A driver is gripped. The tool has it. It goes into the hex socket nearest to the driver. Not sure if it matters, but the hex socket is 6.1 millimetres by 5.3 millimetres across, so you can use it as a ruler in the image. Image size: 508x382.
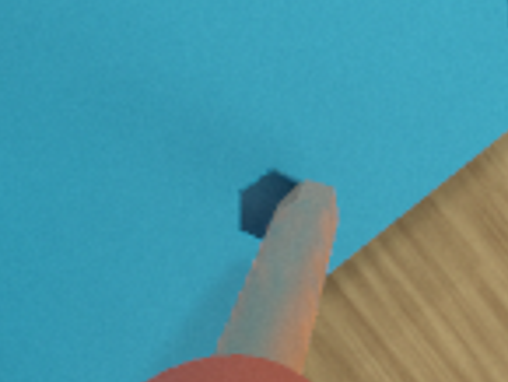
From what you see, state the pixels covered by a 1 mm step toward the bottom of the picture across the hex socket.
12.2
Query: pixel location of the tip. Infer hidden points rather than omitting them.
[309, 209]
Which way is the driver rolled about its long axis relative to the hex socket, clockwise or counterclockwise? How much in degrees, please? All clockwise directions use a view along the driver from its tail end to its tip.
counterclockwise, 8 deg
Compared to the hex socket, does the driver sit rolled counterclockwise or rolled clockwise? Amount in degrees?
counterclockwise, 8 deg
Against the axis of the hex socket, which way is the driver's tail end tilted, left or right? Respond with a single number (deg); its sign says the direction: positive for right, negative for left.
-12
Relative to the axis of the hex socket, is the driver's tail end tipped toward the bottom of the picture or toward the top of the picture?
down
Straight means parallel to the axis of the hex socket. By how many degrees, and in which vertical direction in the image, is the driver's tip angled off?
9° up
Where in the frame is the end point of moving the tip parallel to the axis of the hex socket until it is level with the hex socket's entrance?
[296, 207]
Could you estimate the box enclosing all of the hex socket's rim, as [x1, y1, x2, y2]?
[240, 171, 302, 242]
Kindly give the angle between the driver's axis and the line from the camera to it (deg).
11 deg
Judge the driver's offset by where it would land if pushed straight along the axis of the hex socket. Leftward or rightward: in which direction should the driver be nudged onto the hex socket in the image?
Leftward
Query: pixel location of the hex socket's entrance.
[271, 206]
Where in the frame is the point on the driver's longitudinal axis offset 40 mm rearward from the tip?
[263, 347]
